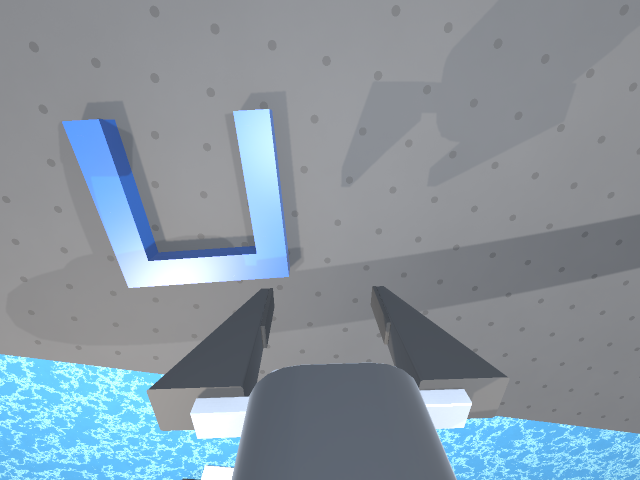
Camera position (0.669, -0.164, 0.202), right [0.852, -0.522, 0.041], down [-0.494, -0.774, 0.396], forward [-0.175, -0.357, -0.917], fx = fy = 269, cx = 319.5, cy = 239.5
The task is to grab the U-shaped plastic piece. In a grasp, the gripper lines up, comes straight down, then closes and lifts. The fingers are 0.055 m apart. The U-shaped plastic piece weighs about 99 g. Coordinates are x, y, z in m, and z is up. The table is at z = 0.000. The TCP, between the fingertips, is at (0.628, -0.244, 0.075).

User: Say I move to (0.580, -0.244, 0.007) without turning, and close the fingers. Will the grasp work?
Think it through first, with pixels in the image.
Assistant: Open fingertips: (235, 276) and (302, 274)
Their height above the table: 0.007 m
Way in: a finger hits the U-shaped plastic piece at (232, 280).
Answer: No.

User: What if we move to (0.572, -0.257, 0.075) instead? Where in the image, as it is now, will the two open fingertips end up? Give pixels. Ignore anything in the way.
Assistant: (211, 354) and (301, 352)

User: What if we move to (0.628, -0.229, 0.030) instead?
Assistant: (268, 243) and (347, 242)

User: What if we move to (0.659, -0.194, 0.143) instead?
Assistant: (227, 261) and (448, 257)

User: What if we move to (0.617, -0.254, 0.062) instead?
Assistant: (272, 305) and (359, 303)

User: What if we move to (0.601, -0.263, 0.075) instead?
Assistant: (256, 340) and (346, 338)

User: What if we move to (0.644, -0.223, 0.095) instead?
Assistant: (271, 275) and (390, 273)

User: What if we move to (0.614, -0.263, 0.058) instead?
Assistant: (275, 312) and (359, 310)
